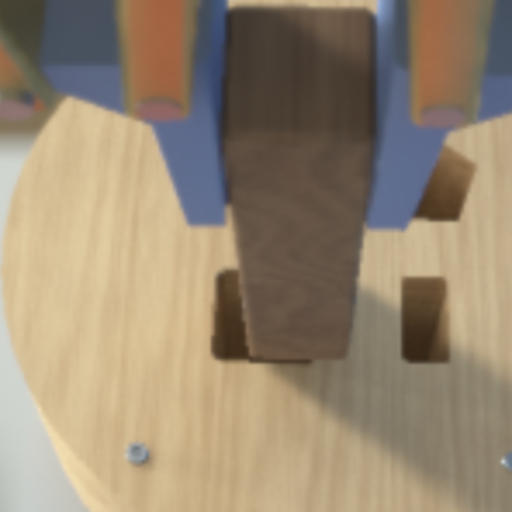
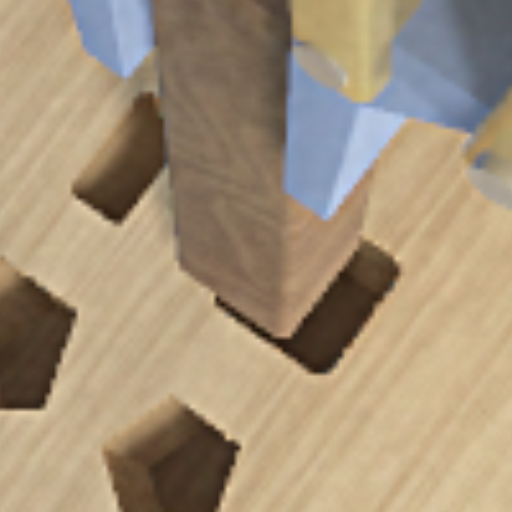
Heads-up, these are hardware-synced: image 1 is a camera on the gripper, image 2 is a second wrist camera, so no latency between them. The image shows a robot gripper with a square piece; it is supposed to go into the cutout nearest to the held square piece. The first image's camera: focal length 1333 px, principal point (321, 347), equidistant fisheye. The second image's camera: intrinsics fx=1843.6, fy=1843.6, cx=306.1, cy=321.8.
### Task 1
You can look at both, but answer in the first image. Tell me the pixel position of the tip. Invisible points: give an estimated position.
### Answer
(299, 313)

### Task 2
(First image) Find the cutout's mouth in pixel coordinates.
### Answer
(266, 315)

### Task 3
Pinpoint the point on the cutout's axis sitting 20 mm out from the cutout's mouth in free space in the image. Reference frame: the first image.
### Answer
(265, 263)

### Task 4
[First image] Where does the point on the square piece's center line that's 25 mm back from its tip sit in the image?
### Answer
(299, 266)

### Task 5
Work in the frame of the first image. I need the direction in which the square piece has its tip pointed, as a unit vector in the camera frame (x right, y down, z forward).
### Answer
[-0.01, 0.27, 0.96]

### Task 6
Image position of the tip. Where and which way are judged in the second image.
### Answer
(269, 252)

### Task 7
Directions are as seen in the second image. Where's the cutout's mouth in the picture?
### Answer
(306, 282)

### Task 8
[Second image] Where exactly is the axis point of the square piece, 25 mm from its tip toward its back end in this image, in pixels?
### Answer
(272, 189)

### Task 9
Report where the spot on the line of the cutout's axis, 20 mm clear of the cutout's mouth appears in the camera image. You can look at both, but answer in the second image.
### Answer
(296, 253)

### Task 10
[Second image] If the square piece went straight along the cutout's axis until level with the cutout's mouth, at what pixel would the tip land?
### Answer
(270, 254)

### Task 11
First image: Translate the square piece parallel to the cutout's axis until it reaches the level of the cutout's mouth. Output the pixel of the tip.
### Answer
(299, 316)

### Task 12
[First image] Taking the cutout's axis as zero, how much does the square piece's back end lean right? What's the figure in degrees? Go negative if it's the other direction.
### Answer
-1

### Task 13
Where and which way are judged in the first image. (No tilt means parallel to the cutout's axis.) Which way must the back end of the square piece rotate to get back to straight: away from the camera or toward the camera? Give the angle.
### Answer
Away from the camera, 9°

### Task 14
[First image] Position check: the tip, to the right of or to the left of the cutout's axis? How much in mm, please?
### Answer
6.1 mm right

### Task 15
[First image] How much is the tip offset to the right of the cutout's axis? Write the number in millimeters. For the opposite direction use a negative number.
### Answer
6.1

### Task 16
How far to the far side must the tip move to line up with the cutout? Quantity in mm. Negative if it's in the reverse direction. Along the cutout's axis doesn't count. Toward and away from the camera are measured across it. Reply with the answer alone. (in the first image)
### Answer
0.2

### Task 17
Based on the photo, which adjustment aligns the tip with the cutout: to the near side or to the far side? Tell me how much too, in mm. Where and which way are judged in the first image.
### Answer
0.2 mm to the far side

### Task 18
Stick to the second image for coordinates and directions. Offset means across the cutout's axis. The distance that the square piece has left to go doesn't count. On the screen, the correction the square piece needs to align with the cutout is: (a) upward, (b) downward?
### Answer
(b) downward
